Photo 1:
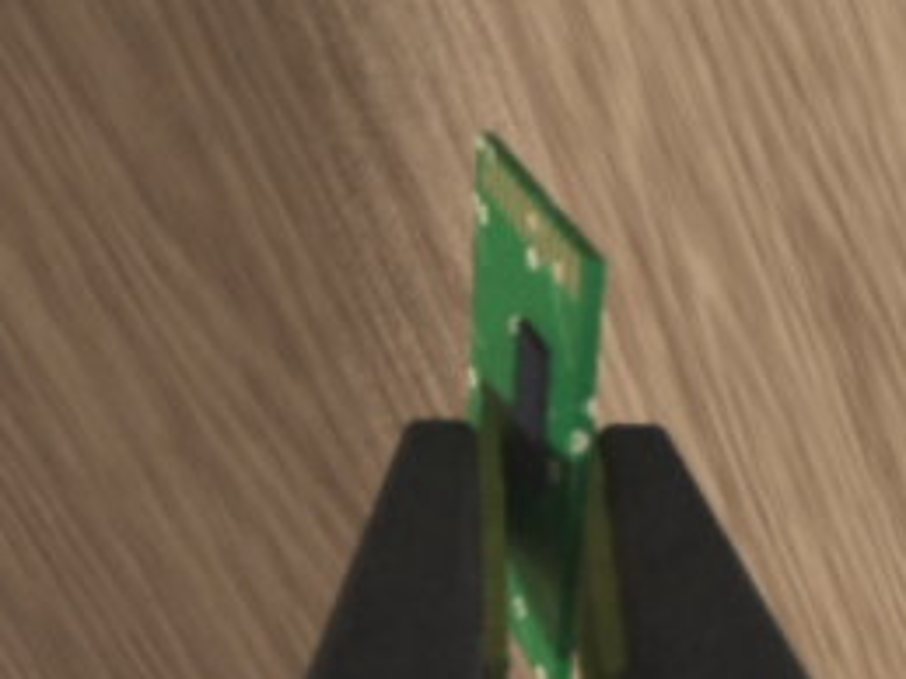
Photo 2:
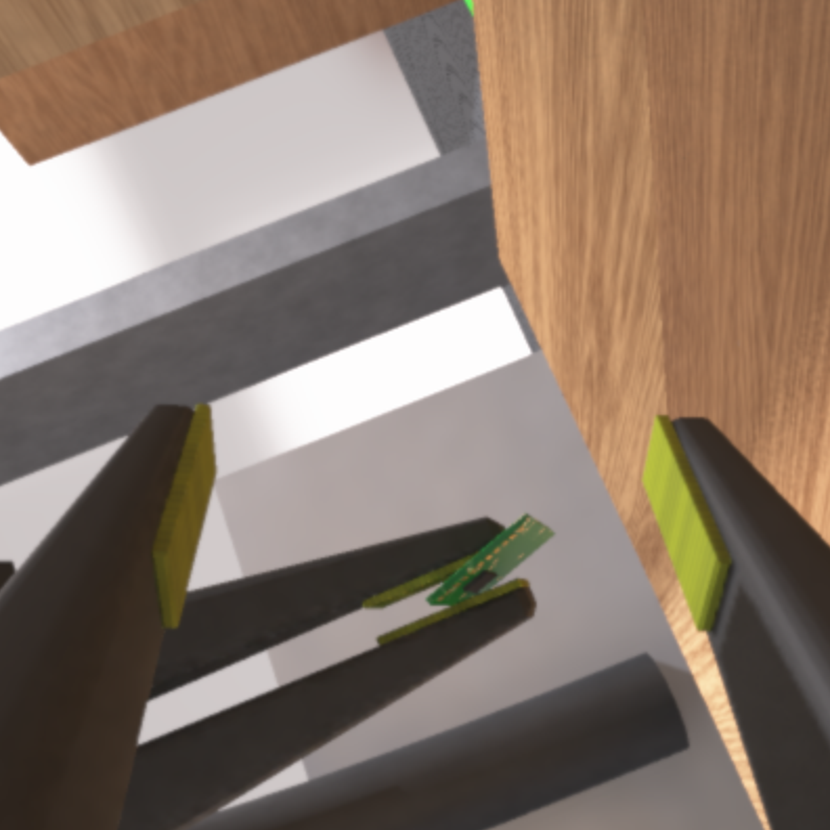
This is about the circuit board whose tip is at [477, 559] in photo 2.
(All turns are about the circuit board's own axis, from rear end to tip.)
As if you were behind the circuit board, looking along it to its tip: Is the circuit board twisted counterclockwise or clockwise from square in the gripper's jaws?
clockwise
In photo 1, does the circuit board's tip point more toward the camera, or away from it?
toward
